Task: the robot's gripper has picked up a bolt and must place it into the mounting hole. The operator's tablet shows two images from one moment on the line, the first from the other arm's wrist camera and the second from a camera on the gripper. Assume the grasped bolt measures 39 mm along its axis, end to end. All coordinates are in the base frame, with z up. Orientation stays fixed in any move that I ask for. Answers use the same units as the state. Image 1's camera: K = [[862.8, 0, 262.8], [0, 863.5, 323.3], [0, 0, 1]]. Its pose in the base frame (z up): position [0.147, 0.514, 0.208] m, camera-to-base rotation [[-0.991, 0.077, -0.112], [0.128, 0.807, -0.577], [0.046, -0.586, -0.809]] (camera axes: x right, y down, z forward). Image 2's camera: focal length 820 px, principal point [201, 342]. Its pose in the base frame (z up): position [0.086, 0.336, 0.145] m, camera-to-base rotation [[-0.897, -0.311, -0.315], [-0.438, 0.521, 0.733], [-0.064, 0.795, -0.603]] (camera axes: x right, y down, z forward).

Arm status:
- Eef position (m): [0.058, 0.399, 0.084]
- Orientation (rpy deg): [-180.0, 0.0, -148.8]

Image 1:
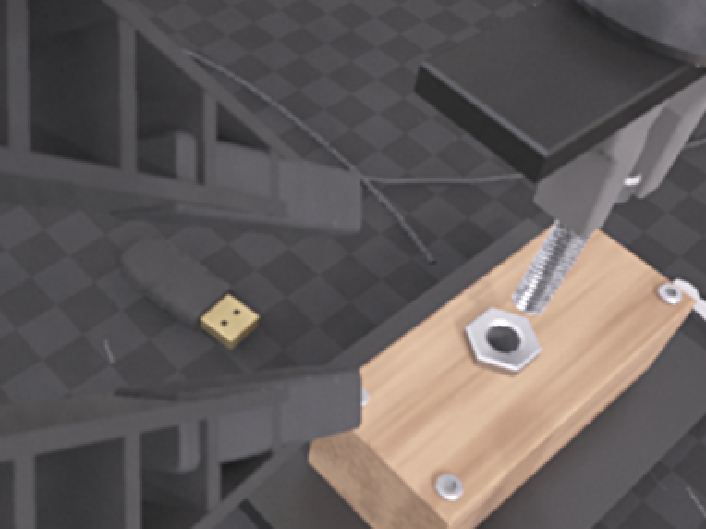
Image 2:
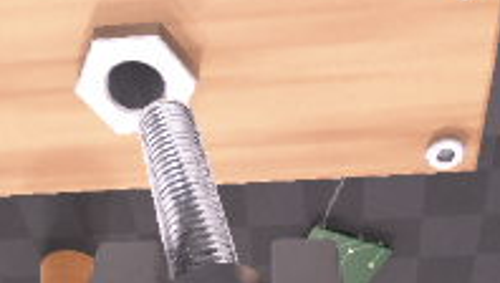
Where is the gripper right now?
[0.058, 0.399, 0.084]
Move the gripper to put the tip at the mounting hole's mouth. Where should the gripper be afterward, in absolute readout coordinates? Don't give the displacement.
[0.062, 0.402, 0.076]
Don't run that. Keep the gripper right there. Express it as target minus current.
[0.000, 0.000, 0.000]
